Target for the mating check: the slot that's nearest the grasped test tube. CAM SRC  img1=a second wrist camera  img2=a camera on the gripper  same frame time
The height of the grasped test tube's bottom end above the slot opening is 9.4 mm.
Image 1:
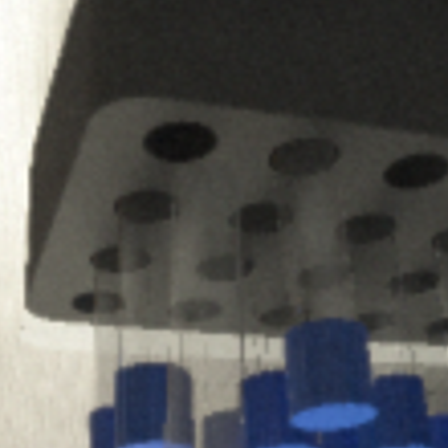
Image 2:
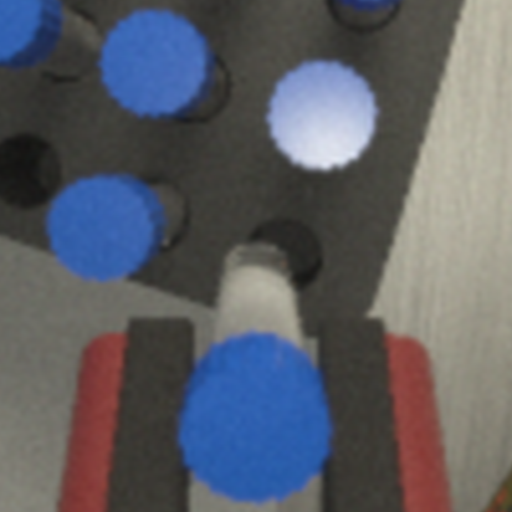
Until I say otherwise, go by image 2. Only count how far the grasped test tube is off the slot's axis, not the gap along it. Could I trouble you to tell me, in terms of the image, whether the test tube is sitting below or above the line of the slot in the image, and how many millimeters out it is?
Below, 2 mm
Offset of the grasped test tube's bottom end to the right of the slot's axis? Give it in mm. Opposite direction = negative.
-4
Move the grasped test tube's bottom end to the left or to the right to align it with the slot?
Right
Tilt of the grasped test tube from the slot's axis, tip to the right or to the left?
Left
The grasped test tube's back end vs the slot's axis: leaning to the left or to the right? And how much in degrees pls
Right, 3°
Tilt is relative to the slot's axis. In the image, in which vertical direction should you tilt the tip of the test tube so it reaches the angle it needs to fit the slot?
Down
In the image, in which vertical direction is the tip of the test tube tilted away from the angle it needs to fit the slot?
Up
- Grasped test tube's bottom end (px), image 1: [206, 179]
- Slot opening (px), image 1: [180, 142]
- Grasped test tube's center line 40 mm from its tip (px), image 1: [204, 397]
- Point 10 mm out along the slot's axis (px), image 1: [182, 191]
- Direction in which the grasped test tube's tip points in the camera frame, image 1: [0.00, -0.80, 0.60]
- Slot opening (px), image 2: [283, 256]
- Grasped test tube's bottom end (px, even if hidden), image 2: [256, 275]
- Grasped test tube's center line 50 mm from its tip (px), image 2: [255, 343]
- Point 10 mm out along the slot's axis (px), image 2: [281, 260]
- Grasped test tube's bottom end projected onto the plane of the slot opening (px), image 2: [259, 270]
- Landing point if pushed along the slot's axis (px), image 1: [203, 133]
